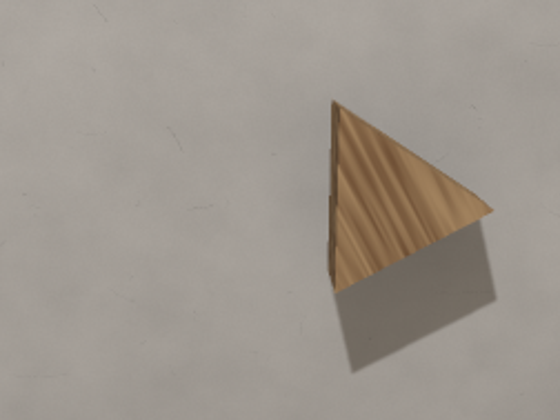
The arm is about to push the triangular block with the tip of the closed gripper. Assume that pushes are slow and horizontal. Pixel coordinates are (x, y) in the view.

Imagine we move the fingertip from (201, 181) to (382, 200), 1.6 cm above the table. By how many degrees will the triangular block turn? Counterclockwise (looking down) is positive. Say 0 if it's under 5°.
0
